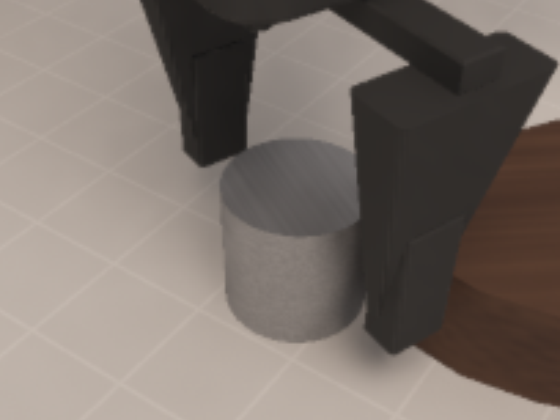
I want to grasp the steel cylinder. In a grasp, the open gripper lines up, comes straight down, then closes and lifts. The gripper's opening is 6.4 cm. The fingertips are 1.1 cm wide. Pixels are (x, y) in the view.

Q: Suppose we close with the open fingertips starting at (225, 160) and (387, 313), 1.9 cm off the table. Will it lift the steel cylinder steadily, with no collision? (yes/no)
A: yes
